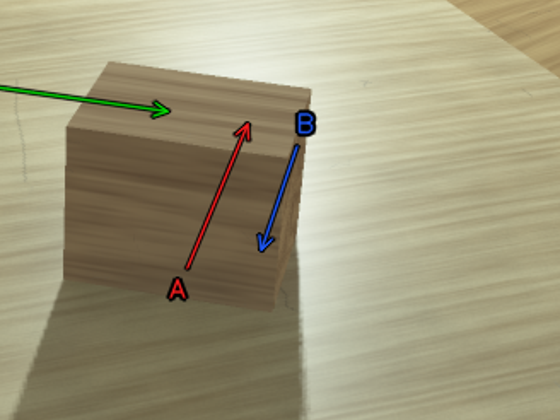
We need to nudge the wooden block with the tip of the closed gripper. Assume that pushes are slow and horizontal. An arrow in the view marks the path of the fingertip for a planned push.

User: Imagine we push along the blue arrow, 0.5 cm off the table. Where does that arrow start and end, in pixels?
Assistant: From (297, 146) to (261, 249)

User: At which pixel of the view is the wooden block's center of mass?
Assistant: (188, 183)

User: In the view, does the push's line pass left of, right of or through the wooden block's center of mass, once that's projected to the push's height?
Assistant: Right of it

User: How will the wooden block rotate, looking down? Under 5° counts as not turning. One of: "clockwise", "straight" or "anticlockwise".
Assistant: clockwise
